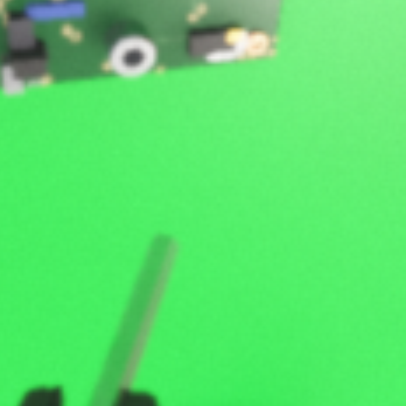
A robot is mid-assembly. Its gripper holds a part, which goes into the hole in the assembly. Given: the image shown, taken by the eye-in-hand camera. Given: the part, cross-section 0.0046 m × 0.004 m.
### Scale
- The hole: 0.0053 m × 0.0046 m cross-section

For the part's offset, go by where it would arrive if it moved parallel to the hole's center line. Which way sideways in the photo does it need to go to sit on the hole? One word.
right
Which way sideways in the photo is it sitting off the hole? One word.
left
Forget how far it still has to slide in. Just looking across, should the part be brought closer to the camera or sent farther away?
closer
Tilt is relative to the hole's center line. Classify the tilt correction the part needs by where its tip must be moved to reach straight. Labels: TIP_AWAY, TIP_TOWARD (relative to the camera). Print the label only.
TIP_TOWARD
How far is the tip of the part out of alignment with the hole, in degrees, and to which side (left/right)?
27 degrees, right
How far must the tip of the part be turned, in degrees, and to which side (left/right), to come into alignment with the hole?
27 degrees, left
